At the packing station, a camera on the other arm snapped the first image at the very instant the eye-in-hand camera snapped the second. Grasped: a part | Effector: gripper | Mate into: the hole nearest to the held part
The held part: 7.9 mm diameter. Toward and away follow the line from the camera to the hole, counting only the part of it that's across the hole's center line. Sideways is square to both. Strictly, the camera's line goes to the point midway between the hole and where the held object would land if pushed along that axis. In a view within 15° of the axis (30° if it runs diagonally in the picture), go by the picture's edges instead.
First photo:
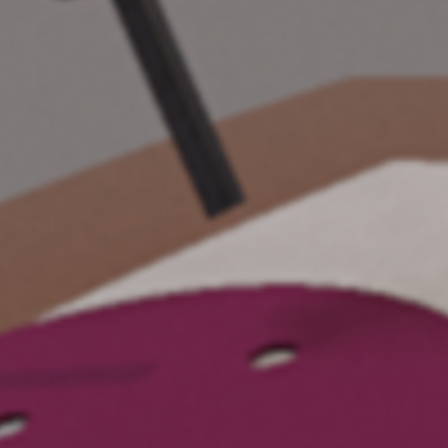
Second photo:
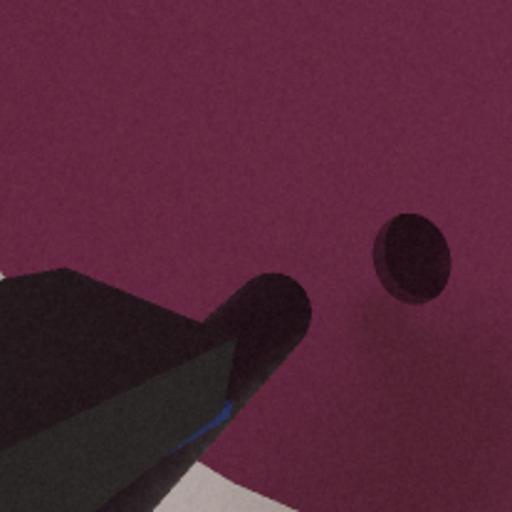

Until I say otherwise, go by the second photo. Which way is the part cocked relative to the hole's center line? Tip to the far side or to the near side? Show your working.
Tip at [271, 314]
10 mm back along its center line: [244, 340]
If it were straight, that would be at [207, 349]
The difference has a component of 32.1 px to the near side
At about 9.01 px/mm, that's 32.1 / 9.01 = 3.6 mm
Its back end leans asin(3.6 / 10) = 21° that way, so its tip points to the far side
So: far side
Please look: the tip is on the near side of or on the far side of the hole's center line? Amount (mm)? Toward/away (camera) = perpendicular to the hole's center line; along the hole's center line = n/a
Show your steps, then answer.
The second photo: tip at [271, 314], hole at [411, 258]
The first photo: tip at [228, 210], hole at [272, 352]
Let g be the gap along the axis, d the offset away from the second photo's camera, and s the offset downward in the second photo
s ≈ -2.0 mm
In the second photo it looks 14.2 mm out along the axis: 0.56 g + 0.83 d + 0.01 s = 14.2
In the first photo it looks 26.2 mm out along the axis: 0.94 g - 0.19 d + 0.29 s = 26.2
Solving: g = 28.1 mm, d = -1.8 mm
So: 1.8 mm to the near side
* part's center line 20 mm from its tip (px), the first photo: [182, 109]
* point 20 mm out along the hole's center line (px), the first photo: [251, 250]
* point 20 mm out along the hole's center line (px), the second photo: [312, 315]
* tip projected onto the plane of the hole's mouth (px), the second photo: [417, 234]
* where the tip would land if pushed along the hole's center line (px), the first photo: [258, 357]
